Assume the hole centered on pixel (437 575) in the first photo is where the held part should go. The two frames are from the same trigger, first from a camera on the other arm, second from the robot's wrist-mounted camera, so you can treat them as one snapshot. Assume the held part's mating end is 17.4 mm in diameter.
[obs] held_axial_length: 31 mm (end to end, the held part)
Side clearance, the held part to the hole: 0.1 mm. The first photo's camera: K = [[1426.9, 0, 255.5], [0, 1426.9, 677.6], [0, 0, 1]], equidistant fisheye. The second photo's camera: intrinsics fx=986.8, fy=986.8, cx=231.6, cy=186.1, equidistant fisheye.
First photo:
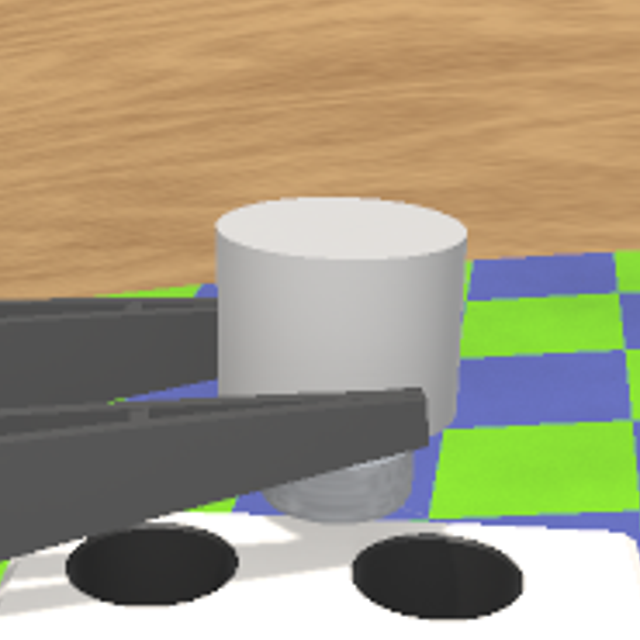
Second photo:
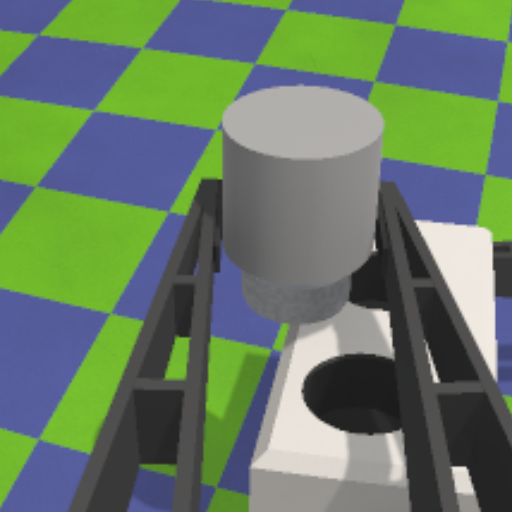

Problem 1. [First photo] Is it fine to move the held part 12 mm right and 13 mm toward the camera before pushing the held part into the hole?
Yes. It's already straight, so go ahead.
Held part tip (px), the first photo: (335, 490)
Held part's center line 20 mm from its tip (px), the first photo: (339, 323)
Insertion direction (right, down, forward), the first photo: [0.00, 0.83, 0.56]
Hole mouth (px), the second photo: (381, 279)
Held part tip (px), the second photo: (295, 294)
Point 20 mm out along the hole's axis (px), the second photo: (391, 176)
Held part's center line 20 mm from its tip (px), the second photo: (300, 185)
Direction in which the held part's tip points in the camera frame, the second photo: [0.00, 0.88, 0.47]
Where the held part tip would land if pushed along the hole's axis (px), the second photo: (295, 308)
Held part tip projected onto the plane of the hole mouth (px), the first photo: (334, 512)
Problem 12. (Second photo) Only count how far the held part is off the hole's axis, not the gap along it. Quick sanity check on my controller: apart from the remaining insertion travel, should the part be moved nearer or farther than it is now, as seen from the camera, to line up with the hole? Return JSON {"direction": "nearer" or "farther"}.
{"direction": "farther"}
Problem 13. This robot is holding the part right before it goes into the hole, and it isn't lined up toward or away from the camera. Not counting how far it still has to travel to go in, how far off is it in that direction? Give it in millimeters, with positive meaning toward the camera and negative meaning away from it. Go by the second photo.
+11 mm
